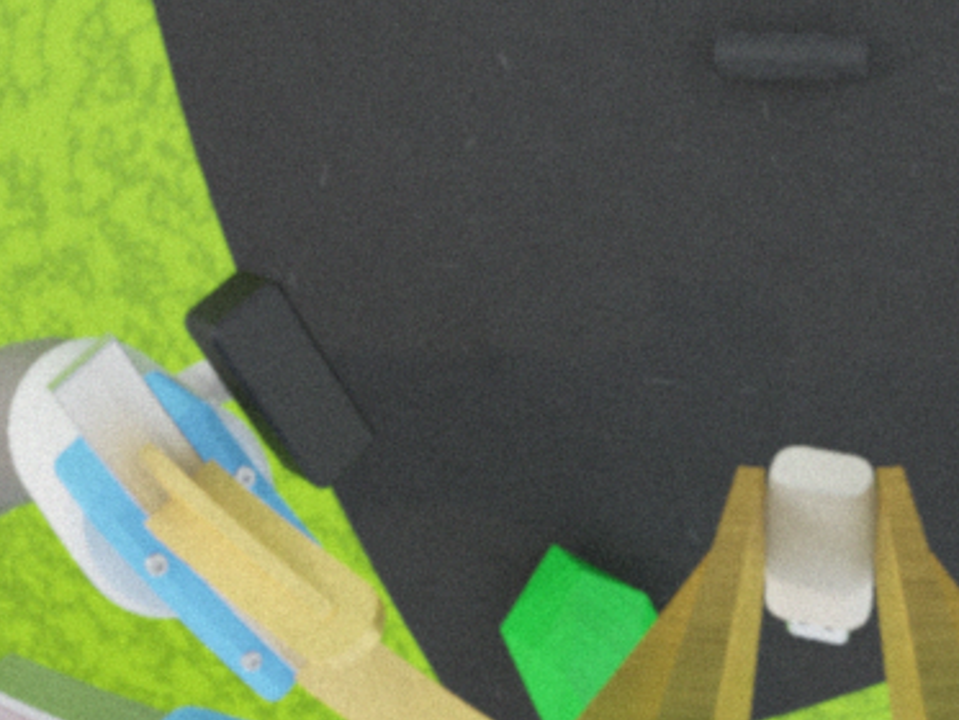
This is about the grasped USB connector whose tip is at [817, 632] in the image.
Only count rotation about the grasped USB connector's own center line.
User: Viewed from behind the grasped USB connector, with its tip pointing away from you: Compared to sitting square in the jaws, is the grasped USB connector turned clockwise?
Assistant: Yes
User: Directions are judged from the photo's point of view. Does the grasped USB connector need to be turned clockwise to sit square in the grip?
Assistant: No
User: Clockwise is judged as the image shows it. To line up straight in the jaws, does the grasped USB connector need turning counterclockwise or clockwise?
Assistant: Counterclockwise
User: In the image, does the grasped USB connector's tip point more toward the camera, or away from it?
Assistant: Away
